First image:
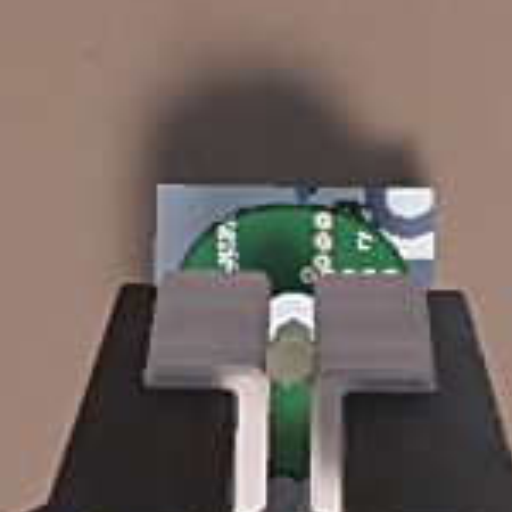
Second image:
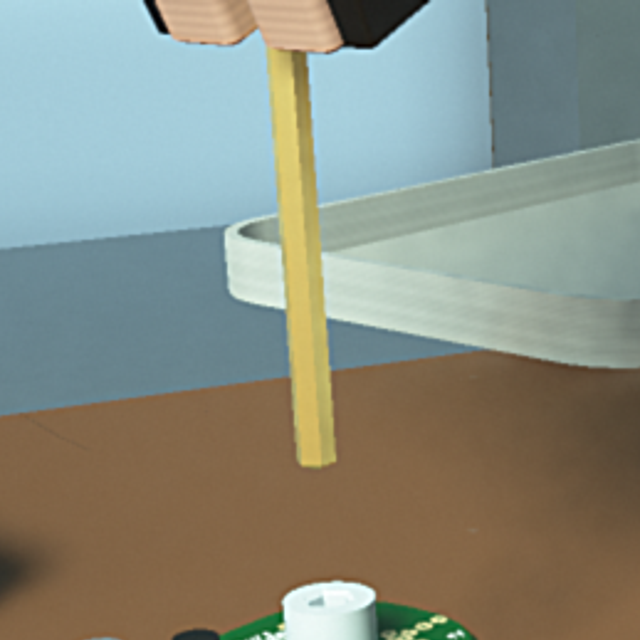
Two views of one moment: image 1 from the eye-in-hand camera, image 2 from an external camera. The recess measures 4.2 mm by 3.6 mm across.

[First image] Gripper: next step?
It's lined up and straight, so guide it straight in.
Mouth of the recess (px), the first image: [293, 337]
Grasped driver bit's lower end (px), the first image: [291, 341]
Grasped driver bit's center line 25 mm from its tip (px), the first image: [290, 347]
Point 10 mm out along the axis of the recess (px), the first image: [293, 339]
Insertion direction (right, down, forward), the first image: [0.02, 0.07, 1.00]
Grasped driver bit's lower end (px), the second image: [316, 463]
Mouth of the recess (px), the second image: [329, 598]
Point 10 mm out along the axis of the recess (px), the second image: [321, 500]
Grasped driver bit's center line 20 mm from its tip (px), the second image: [301, 252]
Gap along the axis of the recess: 14 mm
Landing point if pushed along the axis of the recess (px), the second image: [327, 598]
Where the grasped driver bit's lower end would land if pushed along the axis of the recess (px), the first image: [291, 338]
